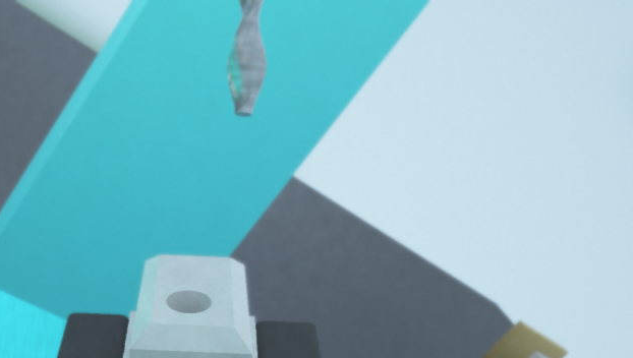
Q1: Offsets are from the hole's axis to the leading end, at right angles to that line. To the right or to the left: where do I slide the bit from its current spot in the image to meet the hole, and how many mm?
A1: To the left, 4.9 mm
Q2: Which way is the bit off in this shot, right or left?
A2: It's off to the right.
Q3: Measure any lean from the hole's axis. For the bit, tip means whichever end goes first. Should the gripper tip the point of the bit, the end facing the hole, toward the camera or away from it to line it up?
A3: Away from it
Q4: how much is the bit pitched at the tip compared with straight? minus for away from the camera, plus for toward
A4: +22°
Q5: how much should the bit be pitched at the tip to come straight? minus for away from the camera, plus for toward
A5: -22°
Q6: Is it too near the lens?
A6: Yes
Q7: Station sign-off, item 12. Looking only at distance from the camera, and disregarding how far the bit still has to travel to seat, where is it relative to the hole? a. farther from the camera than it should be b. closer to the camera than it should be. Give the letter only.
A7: b
